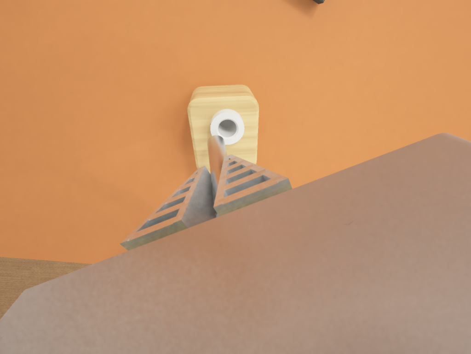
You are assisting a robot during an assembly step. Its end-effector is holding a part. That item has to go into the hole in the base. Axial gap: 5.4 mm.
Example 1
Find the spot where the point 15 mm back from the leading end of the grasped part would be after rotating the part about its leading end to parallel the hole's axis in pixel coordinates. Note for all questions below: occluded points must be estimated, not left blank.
(216, 154)
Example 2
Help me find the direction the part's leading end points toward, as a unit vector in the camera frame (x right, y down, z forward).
[-0.16, -0.69, 0.70]
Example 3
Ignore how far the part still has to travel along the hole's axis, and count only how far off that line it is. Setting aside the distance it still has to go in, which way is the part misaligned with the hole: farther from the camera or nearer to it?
Farther
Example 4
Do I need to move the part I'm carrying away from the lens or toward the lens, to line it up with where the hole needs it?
I need to move it toward the lens.
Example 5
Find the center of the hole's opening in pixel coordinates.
(227, 129)
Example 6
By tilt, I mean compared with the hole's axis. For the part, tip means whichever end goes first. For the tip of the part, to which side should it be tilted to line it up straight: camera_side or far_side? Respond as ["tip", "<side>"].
["tip", "far_side"]
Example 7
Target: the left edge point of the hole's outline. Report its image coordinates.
(218, 129)
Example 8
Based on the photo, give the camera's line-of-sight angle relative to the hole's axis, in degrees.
23
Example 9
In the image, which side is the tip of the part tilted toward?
Left
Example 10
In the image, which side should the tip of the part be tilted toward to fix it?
Right
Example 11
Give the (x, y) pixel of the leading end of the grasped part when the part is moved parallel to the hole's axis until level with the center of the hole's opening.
(215, 138)
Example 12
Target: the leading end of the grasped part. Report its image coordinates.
(215, 142)
